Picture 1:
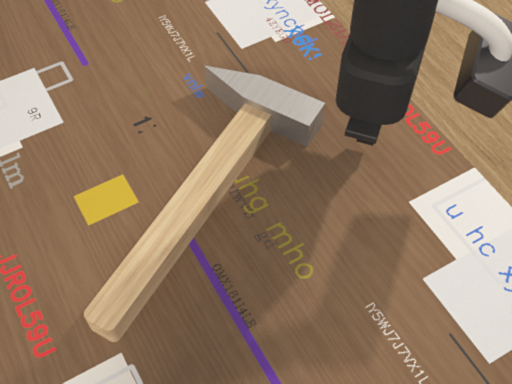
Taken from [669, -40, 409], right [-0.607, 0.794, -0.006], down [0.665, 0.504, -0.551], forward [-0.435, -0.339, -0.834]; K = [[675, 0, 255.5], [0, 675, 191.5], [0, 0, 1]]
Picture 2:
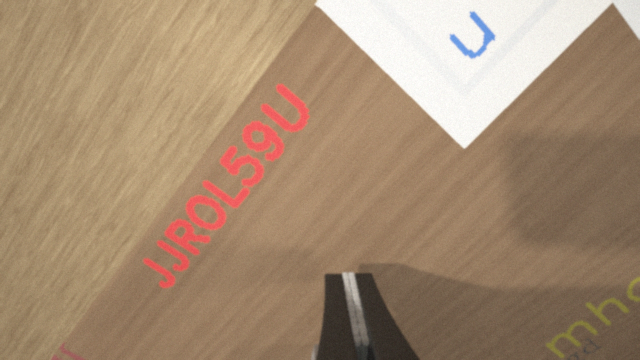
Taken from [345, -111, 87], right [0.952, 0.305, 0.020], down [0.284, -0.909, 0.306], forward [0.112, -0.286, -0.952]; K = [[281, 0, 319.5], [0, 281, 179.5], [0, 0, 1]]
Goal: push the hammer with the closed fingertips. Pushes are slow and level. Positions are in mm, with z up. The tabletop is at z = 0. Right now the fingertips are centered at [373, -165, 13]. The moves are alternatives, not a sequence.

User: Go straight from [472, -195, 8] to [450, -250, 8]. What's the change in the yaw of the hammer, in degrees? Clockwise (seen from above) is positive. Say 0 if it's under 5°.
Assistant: 28

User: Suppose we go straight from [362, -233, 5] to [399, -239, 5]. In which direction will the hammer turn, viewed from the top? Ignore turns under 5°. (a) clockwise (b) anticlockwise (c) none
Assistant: c

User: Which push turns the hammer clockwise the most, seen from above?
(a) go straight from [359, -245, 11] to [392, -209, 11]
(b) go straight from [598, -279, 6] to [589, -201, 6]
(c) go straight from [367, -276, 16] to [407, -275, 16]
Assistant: (a)

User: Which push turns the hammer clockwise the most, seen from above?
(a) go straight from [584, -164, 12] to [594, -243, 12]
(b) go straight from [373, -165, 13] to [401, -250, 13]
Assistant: (a)

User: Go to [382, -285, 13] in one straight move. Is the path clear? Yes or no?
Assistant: No

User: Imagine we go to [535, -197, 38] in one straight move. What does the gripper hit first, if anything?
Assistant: Nothing
